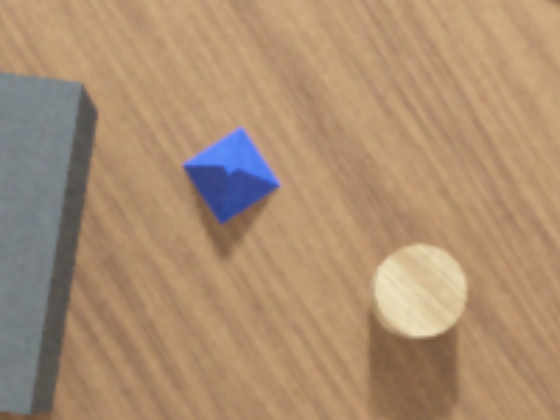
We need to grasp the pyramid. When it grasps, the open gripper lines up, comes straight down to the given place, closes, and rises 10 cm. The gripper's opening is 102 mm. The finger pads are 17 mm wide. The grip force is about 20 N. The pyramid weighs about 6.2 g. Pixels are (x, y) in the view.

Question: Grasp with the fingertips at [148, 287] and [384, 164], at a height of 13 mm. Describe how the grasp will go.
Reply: The fingers miss it, and close on air.
